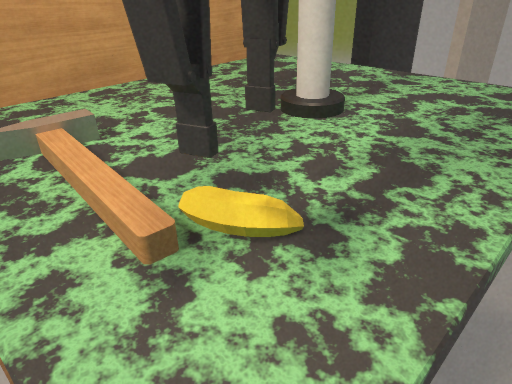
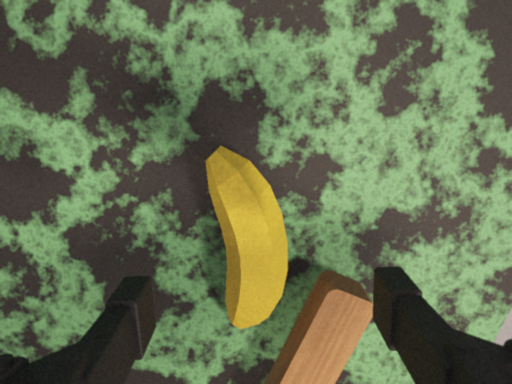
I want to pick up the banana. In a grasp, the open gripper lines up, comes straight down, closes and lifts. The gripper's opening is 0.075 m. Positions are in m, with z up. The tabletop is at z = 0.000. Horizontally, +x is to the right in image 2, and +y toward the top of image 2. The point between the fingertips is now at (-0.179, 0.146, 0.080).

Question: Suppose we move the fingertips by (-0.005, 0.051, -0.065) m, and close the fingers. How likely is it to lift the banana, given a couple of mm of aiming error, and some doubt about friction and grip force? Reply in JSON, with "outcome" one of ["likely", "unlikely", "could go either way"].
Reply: {"outcome": "unlikely"}

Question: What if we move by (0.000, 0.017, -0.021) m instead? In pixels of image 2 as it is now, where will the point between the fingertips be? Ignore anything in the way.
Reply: (262, 230)

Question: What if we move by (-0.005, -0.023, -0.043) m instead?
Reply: (250, 297)

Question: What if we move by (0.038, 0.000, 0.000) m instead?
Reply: (372, 298)

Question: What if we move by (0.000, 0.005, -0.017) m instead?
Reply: (262, 264)
